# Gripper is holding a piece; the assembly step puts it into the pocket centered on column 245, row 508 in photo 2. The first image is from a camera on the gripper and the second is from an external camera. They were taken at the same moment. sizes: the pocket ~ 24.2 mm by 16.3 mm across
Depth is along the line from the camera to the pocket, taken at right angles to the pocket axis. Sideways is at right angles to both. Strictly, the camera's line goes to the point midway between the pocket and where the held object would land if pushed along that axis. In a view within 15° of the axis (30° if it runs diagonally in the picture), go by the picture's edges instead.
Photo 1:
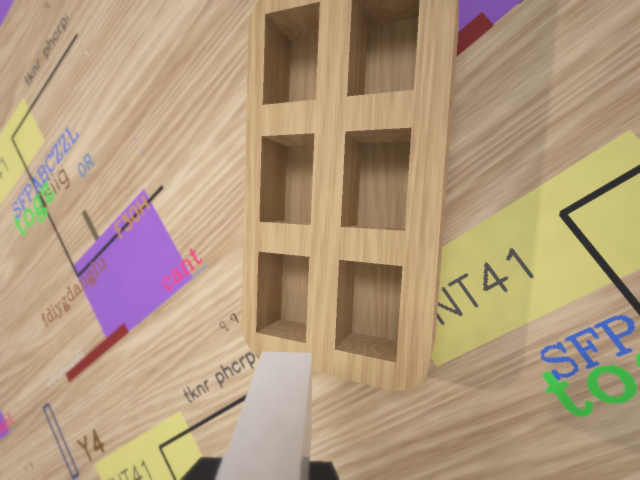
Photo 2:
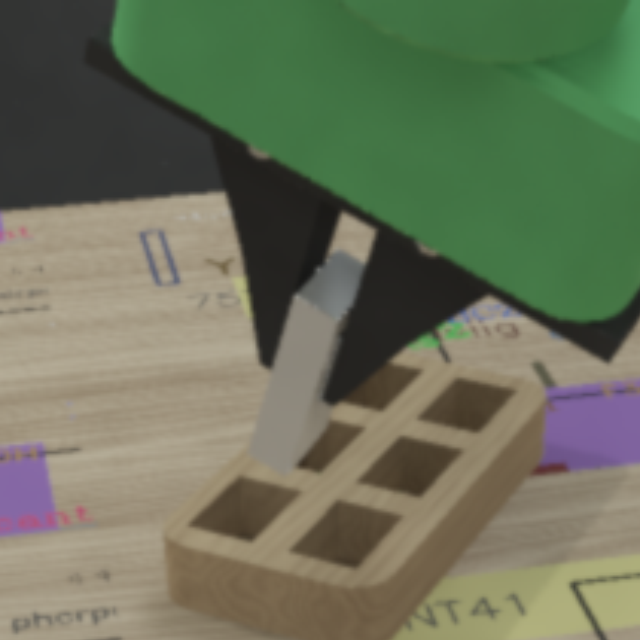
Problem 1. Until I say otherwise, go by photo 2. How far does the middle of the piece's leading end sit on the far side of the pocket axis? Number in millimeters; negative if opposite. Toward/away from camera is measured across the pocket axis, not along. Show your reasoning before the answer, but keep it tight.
Photo 2: tip at x=286, y=441, pocket at x=245, y=508
Photo 1: tip at x=288, y=390, pocket at x=281, y=296
Let g be the gap along the axis, d the offset away from photo 2's camera, and s the offset to the right in photo 2
s ≈ 9.2 mm
In photo 2 it looks 13.3 mm out along the axis: 0.86 g + 0.51 d - 0.01 s = 13.3
In photo 1 it looks 17.3 mm across the axis (down is positive): -1.0 d - 0.02 s = 17.3
Solving: g = 25.9 mm, d = -17.5 mm
Answer: -17.5
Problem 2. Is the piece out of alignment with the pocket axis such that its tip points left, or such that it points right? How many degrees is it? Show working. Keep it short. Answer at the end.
Tip at x=286, y=441
30 mm back along its center line: x=319, y=339
If it were straight, that would be at x=282, y=306
The difference has a component of 35.7 px right
At about 5.13 px/mm, that's 35.7 / 5.13 = 7.0 mm
Its tail end leans asin(7.0 / 30) = 13° that way, so its tip points left
Answer: Left, 13°
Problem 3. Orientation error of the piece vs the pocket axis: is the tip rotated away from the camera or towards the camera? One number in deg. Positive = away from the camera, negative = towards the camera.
20
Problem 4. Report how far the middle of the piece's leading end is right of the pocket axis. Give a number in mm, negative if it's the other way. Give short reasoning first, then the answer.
Tip at x=286, y=441, pocket at x=245, y=508
Gap along the axis ≈ 25.8 mm
Pushed straight in, it lands at x=290, y=548
Its miss has a component of 42.7 px right
Scale that way ≈ 4.62 px/mm
Offset = 42.7 / 4.62 = 9.2 mm
Answer: 9.2
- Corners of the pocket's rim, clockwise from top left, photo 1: x=258, y=251, x=309, y=256, x=305, y=343, x=256, y=332
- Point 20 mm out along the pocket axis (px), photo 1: x=237, y=315
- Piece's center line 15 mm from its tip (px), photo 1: x=275, y=458
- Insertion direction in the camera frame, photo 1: [0.39, -0.06, 0.92]
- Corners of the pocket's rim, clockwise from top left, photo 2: x=186, y=525, x=239, y=475, x=303, y=491, x=252, y=542
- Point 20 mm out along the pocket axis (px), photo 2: x=241, y=427
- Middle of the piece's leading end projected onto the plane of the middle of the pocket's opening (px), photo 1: x=334, y=344
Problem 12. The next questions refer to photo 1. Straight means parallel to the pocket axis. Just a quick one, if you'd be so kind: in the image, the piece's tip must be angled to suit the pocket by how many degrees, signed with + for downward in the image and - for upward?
+21°
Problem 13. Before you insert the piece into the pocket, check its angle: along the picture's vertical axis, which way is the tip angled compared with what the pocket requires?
Up
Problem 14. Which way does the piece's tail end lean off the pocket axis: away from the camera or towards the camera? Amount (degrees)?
Towards, 11°
